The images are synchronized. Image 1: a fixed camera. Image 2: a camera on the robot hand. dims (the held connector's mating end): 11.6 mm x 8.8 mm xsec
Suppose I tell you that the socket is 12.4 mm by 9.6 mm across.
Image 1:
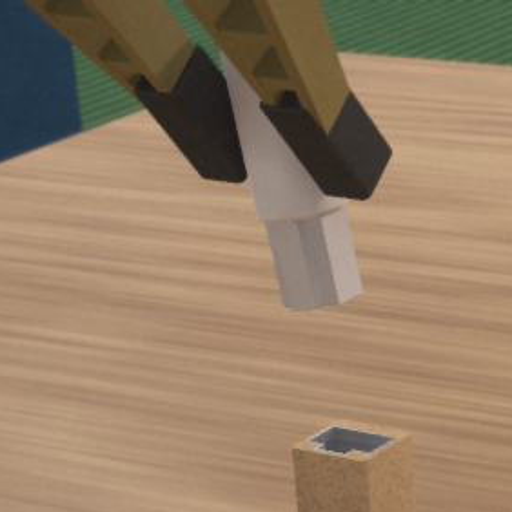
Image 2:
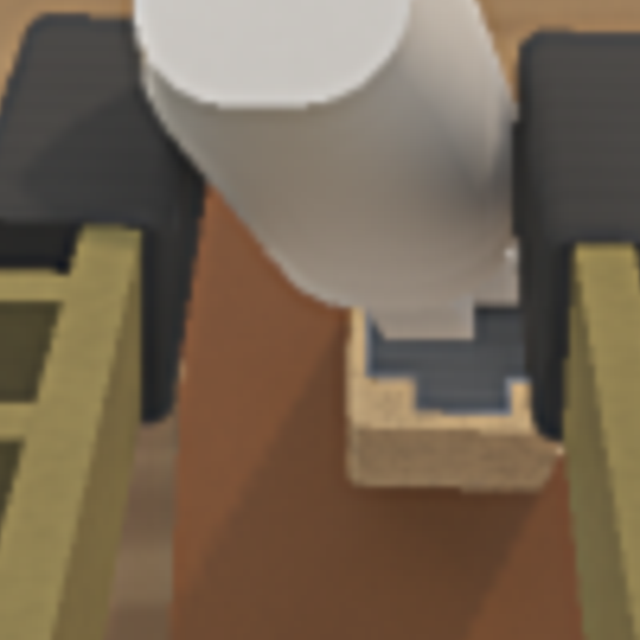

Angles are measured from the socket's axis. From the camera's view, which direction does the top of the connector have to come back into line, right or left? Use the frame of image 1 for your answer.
Right

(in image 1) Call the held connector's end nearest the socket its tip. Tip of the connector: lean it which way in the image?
Left

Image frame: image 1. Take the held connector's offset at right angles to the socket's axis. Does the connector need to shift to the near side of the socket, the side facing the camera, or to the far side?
near

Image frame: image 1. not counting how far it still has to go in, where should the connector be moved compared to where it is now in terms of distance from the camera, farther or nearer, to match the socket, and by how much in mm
nearer, 1.1 mm

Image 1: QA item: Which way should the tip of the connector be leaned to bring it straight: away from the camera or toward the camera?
The tip should be leaned 6° away from the camera.

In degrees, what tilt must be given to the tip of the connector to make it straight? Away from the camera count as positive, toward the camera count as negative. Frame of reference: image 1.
+6°

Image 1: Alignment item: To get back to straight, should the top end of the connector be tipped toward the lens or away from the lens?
The top end should be tipped 6° toward the lens.

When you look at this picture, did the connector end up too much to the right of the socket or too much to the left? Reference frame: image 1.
left
